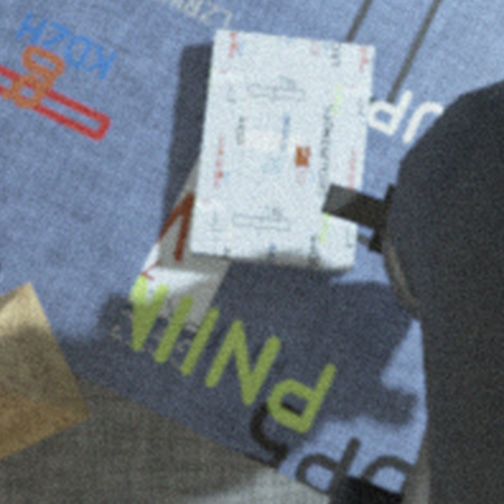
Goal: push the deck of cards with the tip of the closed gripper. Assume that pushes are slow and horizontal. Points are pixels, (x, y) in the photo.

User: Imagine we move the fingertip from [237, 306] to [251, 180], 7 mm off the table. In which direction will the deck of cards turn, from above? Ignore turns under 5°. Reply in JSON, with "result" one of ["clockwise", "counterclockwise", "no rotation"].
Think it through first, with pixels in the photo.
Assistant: In the photo, it goes mostly up.
The center of mass is at [282, 151].
The push's line passes left of the center of mass.
Pushing up, left of the center of mass, turns it clockwise.
Answer: {"result": "clockwise"}
